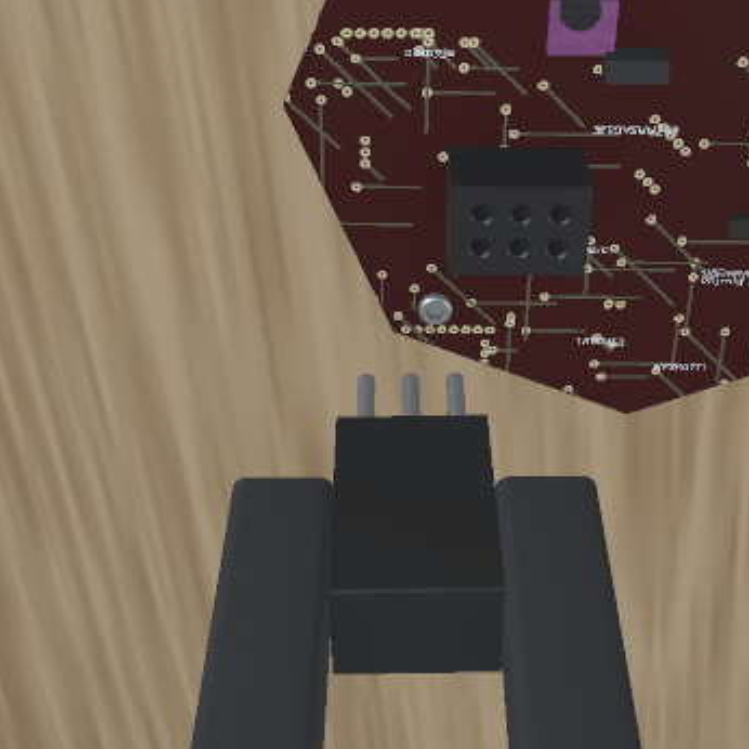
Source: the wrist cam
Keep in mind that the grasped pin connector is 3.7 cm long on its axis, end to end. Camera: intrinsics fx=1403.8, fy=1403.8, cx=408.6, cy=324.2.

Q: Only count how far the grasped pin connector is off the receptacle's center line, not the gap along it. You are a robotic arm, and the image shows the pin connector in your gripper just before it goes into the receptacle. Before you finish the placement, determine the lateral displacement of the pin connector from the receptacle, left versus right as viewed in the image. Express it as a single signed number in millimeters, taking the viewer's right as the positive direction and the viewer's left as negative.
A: -15 mm
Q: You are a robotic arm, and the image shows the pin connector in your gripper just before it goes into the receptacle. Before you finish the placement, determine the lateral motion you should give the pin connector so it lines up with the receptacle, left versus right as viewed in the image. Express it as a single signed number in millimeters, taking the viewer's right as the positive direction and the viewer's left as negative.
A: +15 mm
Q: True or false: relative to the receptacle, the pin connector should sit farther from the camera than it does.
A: False
